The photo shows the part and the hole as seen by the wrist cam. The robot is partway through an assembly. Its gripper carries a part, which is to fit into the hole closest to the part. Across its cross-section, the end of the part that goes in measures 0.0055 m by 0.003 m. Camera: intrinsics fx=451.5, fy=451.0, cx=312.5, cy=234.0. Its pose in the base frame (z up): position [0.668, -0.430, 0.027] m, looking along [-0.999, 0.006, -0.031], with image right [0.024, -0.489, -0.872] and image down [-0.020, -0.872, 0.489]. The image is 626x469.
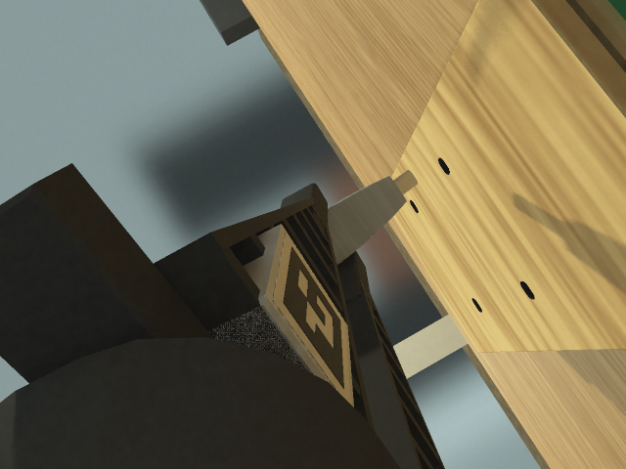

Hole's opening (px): (443, 166)
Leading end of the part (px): (412, 177)
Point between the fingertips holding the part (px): (325, 235)
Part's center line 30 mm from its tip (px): (334, 233)
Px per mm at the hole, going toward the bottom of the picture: 3.2
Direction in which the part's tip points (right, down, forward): [0.80, -0.58, 0.17]
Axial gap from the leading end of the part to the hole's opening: 12.5 mm
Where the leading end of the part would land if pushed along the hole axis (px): (446, 159)
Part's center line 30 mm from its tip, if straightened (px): (326, 222)
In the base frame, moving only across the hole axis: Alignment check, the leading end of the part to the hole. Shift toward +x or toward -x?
-x
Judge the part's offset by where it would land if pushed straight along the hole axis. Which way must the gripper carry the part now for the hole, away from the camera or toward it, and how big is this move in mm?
Away from the camera, 3.7 mm.
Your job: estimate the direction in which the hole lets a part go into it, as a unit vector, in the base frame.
[-0.11, -0.02, -0.99]
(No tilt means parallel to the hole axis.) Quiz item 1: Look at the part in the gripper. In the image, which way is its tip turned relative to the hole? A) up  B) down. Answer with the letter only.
A
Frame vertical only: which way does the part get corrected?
Toward the bottom
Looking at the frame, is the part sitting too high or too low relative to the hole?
Too high
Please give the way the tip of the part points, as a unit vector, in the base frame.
[-0.14, 0.11, -0.98]
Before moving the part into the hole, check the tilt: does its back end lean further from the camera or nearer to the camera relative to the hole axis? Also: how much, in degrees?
Nearer, 2°
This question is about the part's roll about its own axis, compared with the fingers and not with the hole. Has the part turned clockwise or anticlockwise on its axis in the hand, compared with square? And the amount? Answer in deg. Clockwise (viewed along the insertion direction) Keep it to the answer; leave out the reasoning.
Anticlockwise, 17°
